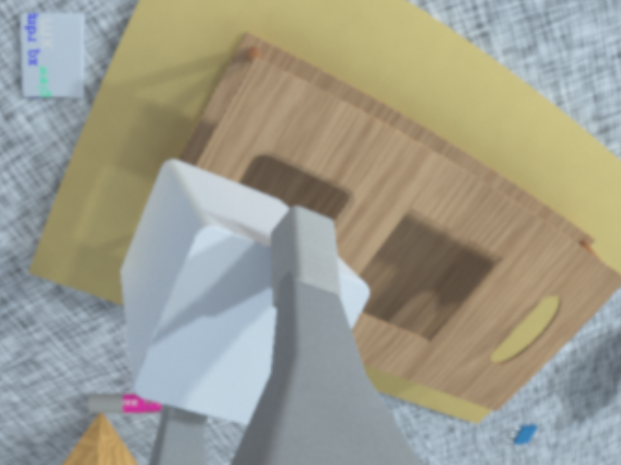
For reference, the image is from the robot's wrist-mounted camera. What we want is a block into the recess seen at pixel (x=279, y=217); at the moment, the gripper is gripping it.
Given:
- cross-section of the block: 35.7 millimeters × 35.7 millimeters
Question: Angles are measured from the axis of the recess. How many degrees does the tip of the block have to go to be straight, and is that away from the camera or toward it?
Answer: 13°, toward the camera

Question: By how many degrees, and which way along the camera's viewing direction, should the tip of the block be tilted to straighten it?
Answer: 13° toward the camera

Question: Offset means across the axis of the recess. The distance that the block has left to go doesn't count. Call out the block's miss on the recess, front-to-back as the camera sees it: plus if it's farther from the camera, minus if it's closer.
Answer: -25.0 mm

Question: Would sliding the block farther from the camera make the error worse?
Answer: No

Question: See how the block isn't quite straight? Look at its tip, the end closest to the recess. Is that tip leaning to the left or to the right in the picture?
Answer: Left

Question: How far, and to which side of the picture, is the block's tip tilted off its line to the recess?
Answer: 10° to the left

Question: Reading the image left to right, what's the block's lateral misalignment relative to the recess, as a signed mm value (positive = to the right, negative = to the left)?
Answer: -24.3 mm

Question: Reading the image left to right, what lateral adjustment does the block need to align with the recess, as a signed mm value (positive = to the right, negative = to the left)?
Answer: +24.3 mm

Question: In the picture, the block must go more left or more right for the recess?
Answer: More right
